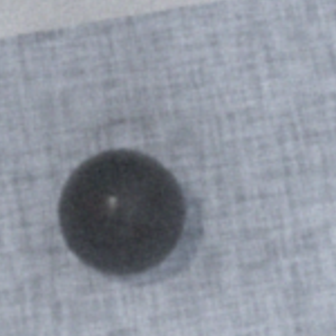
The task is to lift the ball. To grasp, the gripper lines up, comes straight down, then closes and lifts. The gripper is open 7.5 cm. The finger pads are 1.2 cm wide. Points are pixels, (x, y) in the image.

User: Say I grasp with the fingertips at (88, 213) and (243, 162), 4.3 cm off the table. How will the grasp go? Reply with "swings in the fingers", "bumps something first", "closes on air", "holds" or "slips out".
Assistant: bumps something first
